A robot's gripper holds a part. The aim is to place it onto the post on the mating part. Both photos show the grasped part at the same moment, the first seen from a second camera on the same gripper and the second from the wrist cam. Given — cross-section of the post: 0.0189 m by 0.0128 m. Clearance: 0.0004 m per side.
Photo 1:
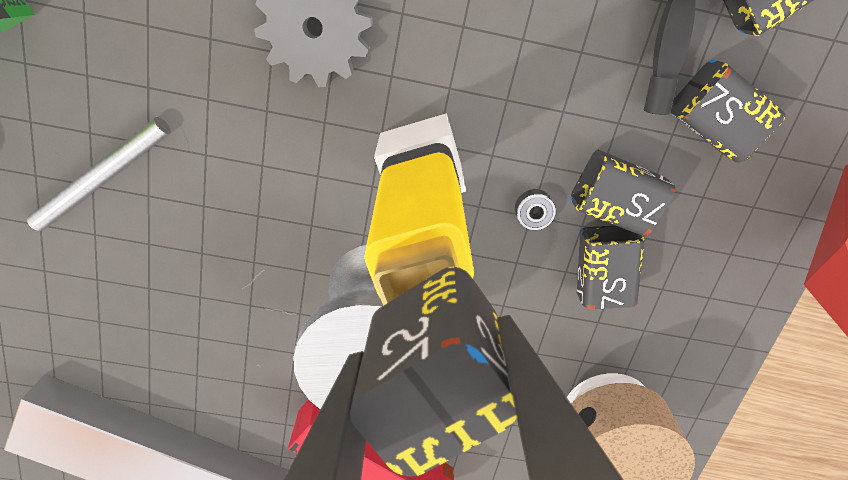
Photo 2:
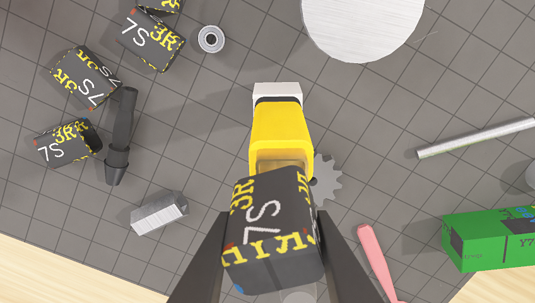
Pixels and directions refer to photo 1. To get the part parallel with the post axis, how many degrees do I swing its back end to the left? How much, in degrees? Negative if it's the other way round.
-1
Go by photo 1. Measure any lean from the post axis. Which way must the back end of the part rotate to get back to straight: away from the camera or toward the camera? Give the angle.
Away from the camera, 6°
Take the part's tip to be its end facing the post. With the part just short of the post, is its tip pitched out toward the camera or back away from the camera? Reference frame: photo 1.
Back away from the camera
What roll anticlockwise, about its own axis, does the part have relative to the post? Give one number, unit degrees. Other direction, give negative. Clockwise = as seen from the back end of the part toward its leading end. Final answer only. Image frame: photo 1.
18
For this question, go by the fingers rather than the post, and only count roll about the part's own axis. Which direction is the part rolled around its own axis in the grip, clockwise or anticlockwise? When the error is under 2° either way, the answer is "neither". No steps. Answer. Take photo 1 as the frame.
anticlockwise
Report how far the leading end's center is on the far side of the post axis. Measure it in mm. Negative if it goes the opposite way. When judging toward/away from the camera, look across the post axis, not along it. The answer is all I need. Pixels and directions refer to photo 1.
-0.3
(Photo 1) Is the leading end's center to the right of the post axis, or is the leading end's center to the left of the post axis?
right
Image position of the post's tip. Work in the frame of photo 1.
[419, 287]
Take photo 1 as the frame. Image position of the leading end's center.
[434, 321]
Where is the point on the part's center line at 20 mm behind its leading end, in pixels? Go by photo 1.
[433, 374]
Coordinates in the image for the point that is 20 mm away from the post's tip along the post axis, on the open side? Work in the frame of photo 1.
[418, 338]
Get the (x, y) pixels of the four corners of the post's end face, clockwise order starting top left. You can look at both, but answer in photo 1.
[371, 274], [451, 253], [466, 300], [388, 320]
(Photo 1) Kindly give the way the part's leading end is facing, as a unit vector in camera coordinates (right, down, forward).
[0.02, -0.33, 0.94]
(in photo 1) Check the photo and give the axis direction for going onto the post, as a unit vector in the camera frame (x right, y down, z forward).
[0.00, -0.43, 0.90]
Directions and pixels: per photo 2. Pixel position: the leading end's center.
[273, 193]
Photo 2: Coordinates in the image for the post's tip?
[282, 175]
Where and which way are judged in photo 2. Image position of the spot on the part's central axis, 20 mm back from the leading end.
[273, 235]
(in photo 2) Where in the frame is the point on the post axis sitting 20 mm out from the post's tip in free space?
[283, 203]
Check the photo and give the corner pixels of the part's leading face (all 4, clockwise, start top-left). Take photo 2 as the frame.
[229, 181], [301, 161], [316, 205], [248, 222]
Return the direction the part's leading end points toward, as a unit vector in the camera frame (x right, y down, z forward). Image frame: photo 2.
[0.02, -0.48, 0.88]
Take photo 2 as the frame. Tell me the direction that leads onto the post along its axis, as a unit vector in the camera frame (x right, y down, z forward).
[0.01, -0.38, 0.92]
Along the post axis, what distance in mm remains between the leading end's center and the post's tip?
14.3 mm
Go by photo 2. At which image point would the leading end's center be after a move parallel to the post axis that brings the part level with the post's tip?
[273, 174]
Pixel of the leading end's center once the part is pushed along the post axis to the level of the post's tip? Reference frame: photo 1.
[433, 286]
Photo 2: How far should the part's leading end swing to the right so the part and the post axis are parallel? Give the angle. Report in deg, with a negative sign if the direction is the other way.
-1
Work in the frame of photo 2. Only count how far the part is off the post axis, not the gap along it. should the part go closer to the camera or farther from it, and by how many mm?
farther from the camera, 0.6 mm
